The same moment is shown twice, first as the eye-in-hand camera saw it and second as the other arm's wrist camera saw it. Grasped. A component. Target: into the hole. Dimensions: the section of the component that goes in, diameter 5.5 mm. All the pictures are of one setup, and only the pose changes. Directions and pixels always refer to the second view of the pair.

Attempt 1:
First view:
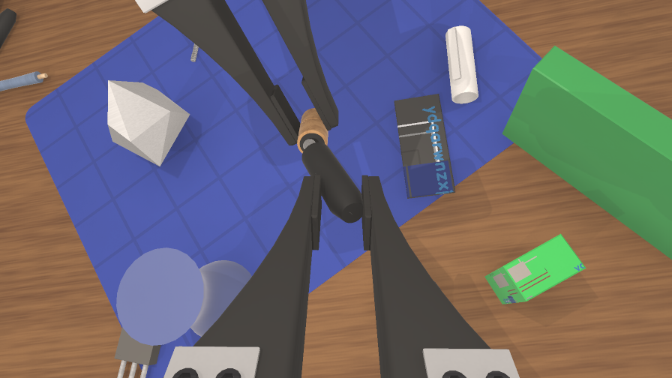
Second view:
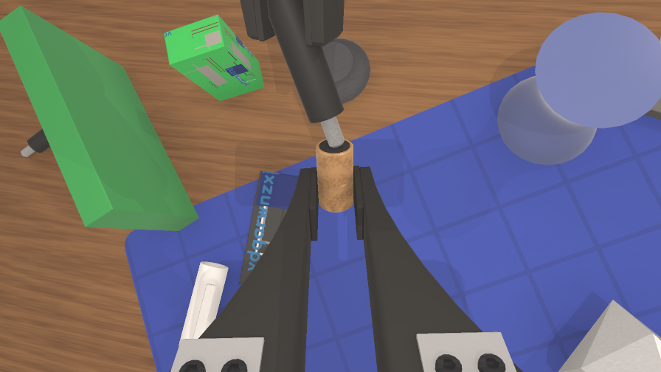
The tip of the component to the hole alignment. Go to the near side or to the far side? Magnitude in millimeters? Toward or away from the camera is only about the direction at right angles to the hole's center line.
far side, 1.1 mm
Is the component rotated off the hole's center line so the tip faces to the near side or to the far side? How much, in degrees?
near side, 8°
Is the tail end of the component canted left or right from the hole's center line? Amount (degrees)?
left, 18°
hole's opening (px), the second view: x=334, y=145

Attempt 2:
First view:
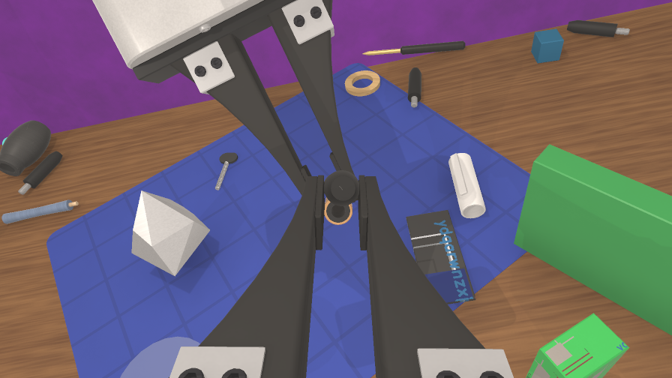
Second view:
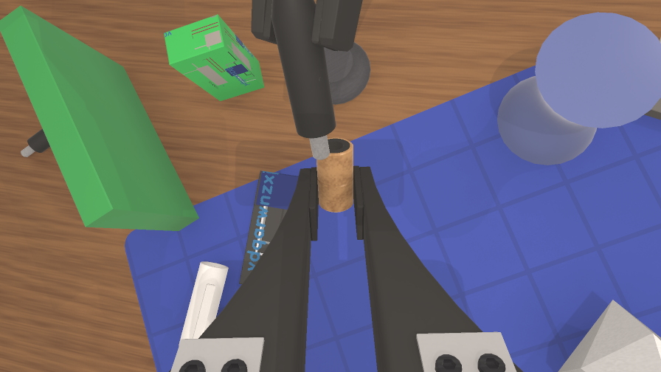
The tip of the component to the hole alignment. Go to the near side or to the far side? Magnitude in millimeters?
far side, 10.4 mm
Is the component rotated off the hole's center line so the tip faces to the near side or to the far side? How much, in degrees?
far side, 6°
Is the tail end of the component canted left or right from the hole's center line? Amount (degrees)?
left, 6°
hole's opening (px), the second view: x=334, y=145

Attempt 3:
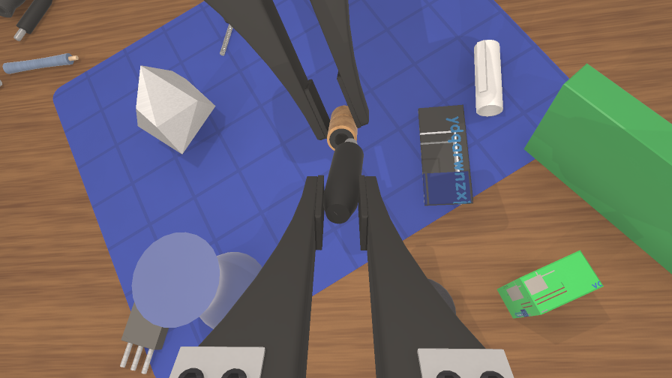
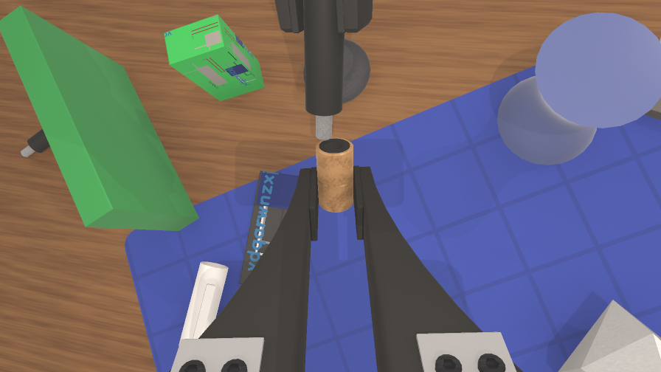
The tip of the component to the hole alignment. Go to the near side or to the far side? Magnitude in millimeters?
near side, 2.0 mm
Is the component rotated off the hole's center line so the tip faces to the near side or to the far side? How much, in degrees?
far side, 1°
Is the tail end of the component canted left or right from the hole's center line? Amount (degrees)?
right, 2°
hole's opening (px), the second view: x=334, y=145
